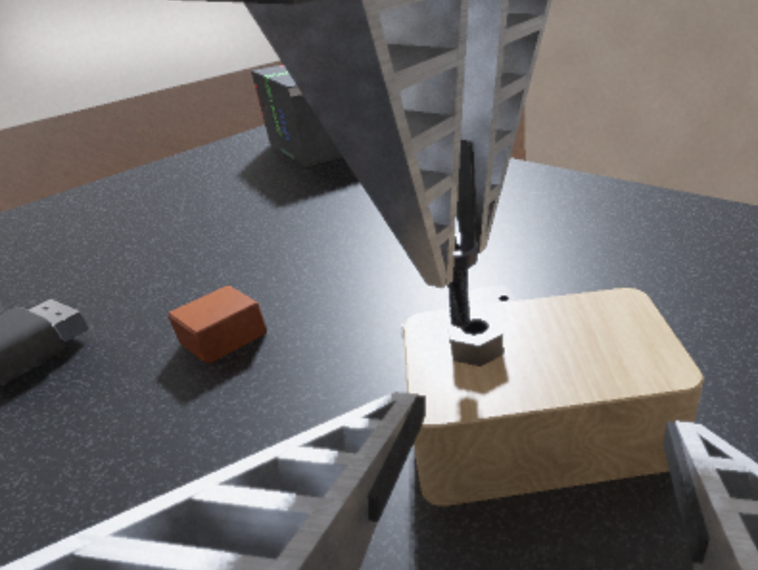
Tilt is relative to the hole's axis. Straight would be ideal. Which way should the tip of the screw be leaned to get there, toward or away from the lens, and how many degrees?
Toward the lens, 4°
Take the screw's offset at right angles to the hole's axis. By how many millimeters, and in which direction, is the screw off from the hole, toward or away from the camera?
3 mm toward the camera
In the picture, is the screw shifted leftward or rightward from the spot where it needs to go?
It's shifted leftward.
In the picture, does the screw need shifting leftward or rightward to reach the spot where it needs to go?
It needs shifting rightward.
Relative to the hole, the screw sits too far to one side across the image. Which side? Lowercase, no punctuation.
left
